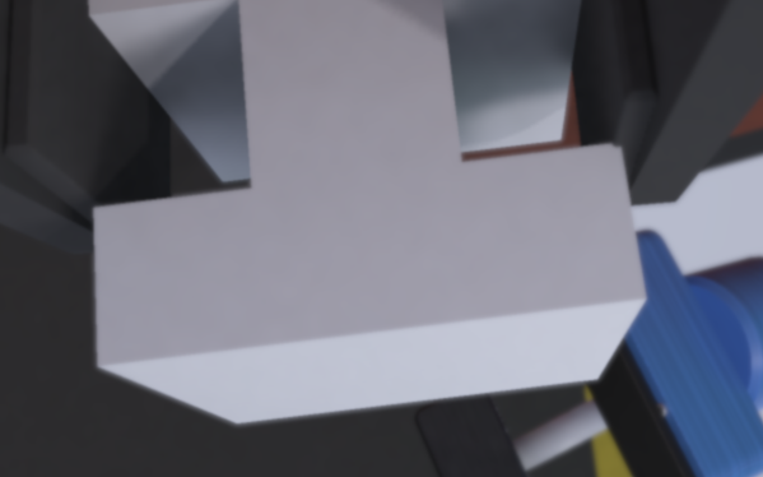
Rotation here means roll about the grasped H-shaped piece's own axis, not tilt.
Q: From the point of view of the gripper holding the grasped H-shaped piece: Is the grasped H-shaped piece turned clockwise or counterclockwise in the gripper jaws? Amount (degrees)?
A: counterclockwise, 2°
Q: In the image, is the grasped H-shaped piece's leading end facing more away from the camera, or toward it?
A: away
